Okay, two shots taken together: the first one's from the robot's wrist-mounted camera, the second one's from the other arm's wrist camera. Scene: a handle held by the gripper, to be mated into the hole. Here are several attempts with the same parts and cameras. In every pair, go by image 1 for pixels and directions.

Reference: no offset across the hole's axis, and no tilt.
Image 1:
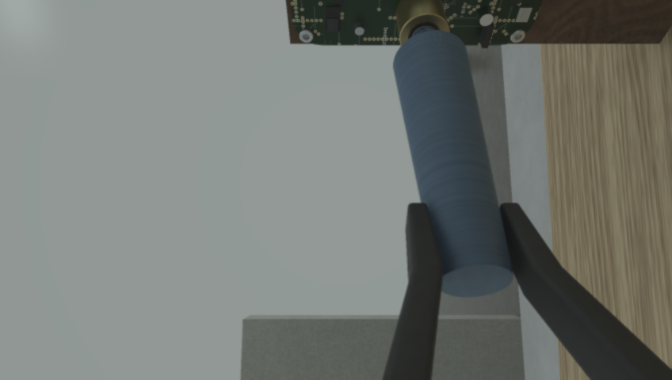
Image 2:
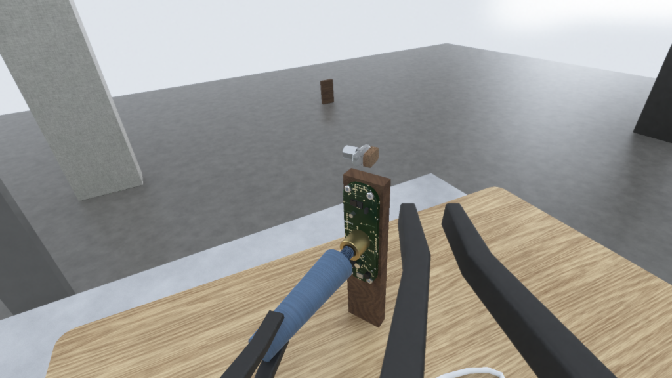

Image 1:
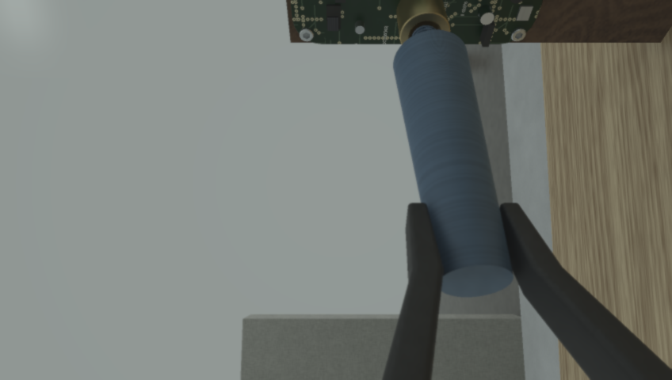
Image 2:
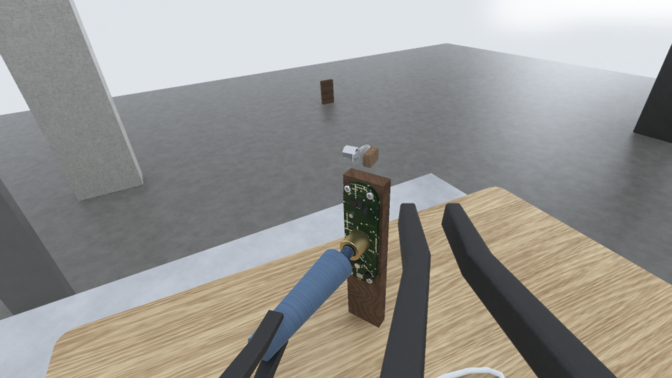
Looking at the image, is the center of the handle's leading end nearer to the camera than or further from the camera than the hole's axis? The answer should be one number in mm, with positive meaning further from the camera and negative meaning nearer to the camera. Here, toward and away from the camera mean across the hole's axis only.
0.2

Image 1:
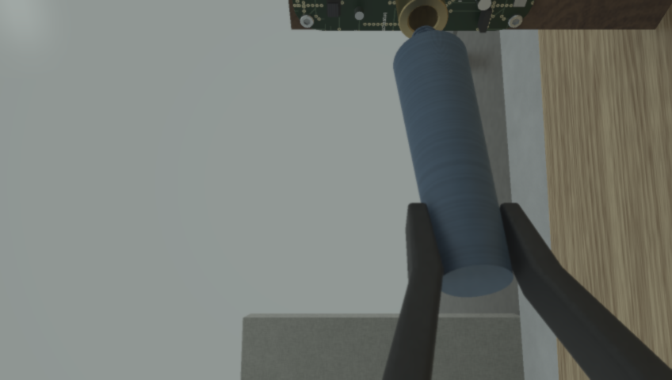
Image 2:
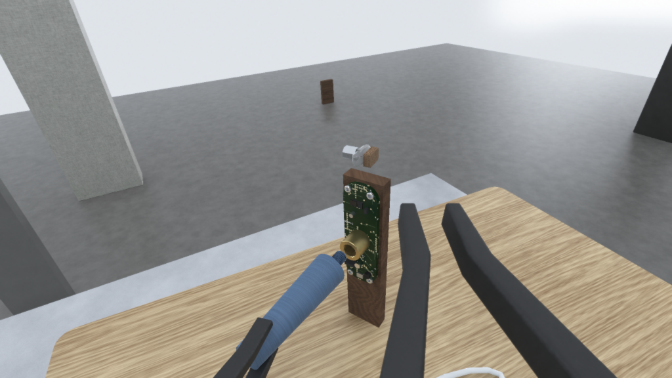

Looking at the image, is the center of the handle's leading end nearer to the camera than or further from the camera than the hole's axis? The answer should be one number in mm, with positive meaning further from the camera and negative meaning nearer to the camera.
2.2

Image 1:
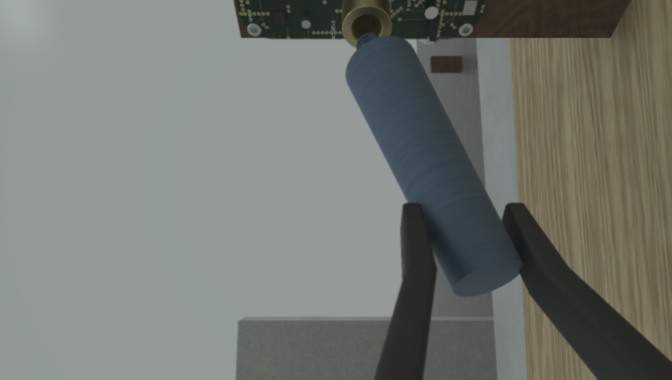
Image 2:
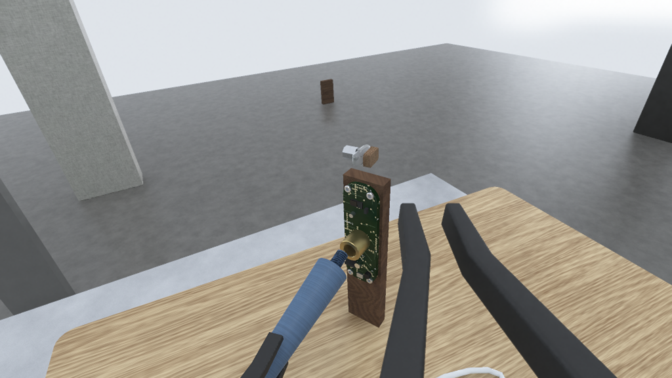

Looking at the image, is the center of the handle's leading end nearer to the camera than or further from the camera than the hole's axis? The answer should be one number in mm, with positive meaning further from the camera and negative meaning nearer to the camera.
3.2
